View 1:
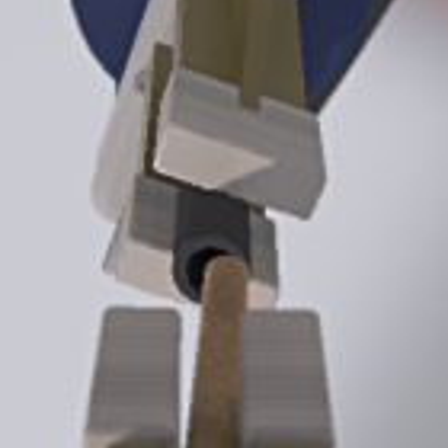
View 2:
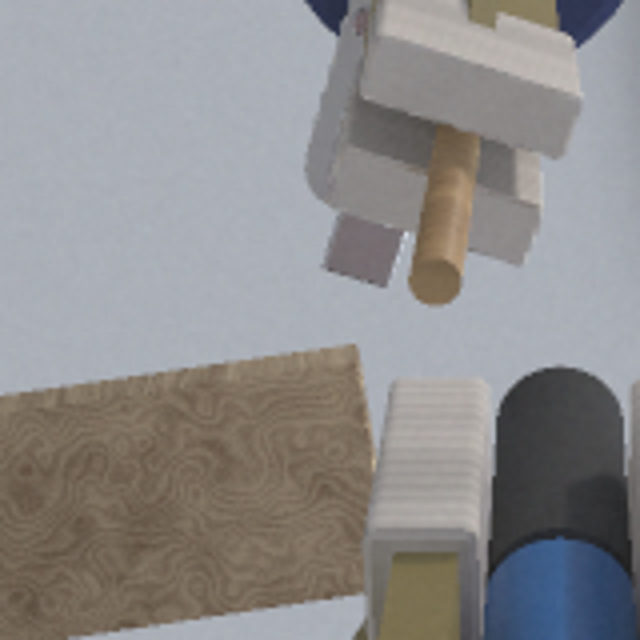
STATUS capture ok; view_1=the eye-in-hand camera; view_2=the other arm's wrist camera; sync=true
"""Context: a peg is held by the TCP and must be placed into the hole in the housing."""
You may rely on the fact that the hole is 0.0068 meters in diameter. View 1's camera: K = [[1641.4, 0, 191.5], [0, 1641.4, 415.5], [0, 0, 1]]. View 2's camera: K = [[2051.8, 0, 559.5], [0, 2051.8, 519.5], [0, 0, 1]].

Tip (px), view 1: (227, 275)
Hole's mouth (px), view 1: (211, 271)
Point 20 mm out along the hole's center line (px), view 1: (210, 341)
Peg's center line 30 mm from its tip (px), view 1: (215, 405)
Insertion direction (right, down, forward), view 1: [0.02, -0.50, 0.87]
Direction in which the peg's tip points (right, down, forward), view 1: [0.06, -0.50, 0.87]
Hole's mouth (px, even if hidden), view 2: (560, 422)
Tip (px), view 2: (435, 281)
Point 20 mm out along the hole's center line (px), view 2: (560, 329)
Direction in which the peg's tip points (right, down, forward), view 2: [-0.01, 0.50, -0.86]
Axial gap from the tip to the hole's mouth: 0.0265 m
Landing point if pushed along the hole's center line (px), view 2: (417, 399)
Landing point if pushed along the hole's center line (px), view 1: (227, 187)
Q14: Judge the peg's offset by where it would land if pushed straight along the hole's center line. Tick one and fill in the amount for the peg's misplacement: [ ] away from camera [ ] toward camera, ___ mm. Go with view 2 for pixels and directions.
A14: Toward camera, 1.1 mm
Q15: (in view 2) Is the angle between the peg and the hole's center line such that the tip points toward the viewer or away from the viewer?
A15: Away
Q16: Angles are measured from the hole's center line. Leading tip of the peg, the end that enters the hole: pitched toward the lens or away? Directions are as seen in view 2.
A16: Away
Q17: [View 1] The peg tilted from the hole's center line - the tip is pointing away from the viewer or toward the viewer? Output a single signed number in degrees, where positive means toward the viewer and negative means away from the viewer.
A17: 0.0
